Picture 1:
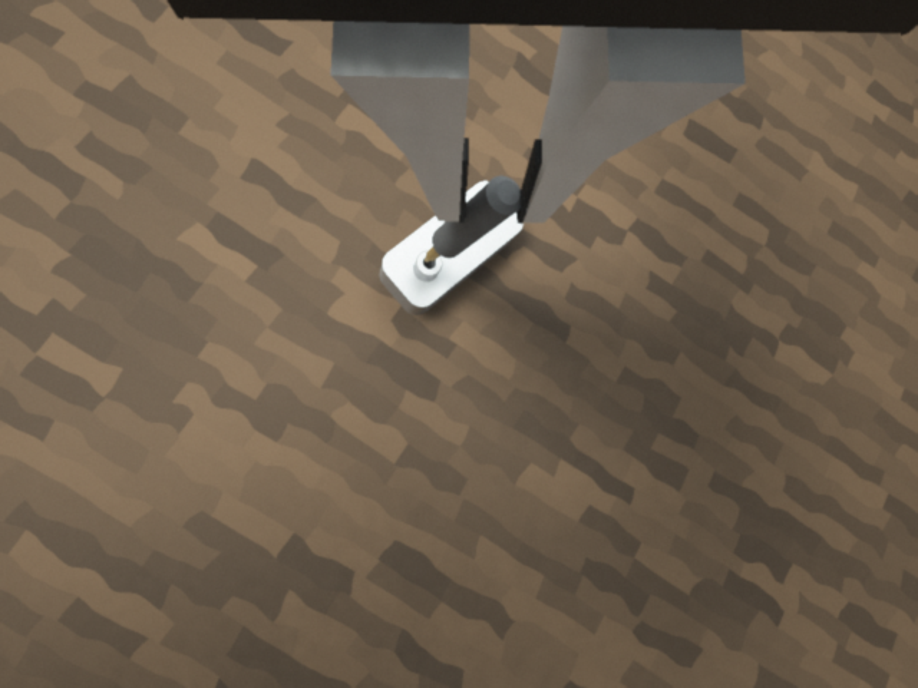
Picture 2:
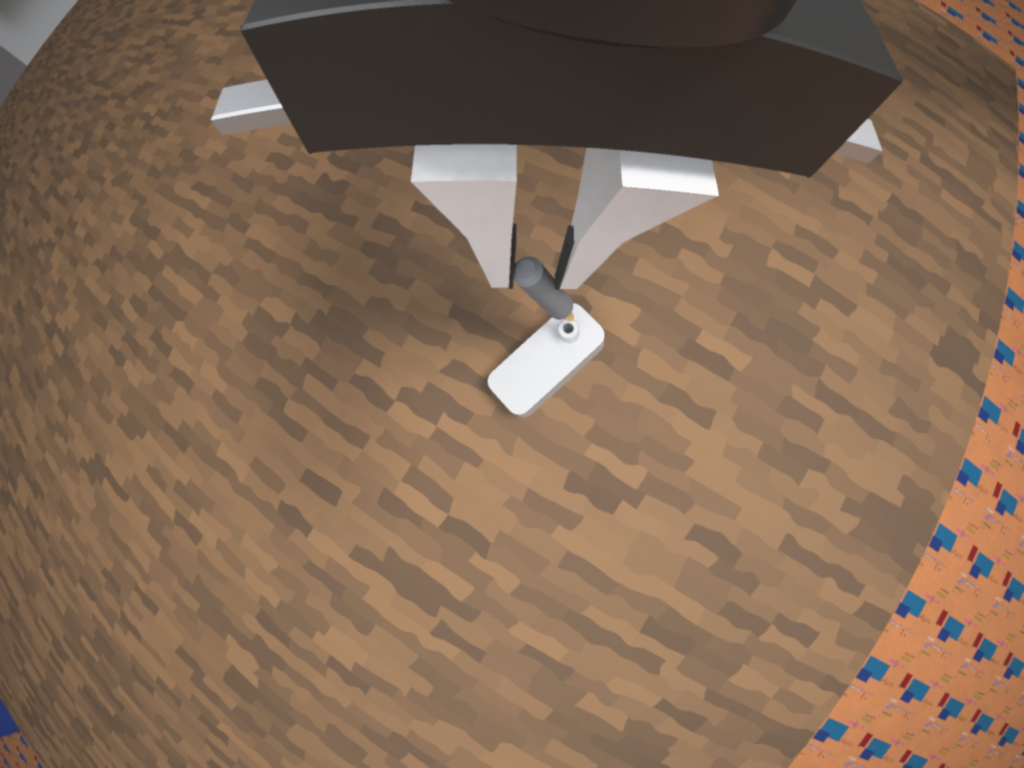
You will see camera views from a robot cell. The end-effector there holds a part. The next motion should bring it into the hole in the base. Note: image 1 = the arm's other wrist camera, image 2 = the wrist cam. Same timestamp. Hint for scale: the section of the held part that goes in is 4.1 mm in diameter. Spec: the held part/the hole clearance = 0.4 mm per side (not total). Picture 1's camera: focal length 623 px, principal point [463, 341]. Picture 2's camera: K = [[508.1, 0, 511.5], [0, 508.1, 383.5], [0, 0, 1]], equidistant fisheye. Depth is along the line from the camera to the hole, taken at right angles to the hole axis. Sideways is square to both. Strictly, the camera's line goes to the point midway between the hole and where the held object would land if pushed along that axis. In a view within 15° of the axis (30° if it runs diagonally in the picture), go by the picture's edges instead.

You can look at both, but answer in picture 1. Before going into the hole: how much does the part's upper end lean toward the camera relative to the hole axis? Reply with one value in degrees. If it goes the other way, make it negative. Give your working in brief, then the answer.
Tip at [425, 260]
50 mm back along its center line: [489, 208]
If it were straight, that would be at [453, 204]
The difference has a component of 15.5 px away from the camera
At about 3.45 px/mm, that's 15.5 / 3.45 = 4.5 mm
Its upper end leans asin(4.5 / 50) = 5° that way, so its tip points toward the camera
So: -5
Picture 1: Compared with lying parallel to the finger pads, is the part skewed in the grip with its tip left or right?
left
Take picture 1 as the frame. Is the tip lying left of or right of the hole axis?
left
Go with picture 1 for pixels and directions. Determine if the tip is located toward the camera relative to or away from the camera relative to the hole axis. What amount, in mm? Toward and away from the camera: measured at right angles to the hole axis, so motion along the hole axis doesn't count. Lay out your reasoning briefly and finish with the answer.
Picture 1: tip at [425, 260], hole at [429, 262]
Picture 2: tip at [573, 320], hole at [568, 328]
Let g be the gap along the axis, d the offset away from picture 1's camera, and s the offset to the right in picture 1
s ≈ -1.6 mm
In picture 1 it looks 0.0 mm out along the axis: 0.33 g + 0.94 d + 0.01 s = 0.0
In picture 2 it looks 2.8 mm out along the axis: 0.28 g - 0.78 d + 0.56 s = 2.8
Solving: g = 6.7 mm, d = -2.3 mm
So: toward, 2.3 mm
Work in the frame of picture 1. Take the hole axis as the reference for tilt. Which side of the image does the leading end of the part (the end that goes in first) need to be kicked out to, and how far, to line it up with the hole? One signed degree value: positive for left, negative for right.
-10°
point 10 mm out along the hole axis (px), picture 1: [434, 254]
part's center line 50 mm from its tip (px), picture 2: [536, 281]
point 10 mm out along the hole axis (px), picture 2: [567, 321]
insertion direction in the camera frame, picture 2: [0.16, 0.16, 0.97]
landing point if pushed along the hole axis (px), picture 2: [573, 325]
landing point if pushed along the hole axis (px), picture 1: [422, 266]
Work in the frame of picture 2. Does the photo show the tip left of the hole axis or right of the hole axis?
right
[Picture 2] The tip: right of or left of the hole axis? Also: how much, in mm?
right, 2.6 mm
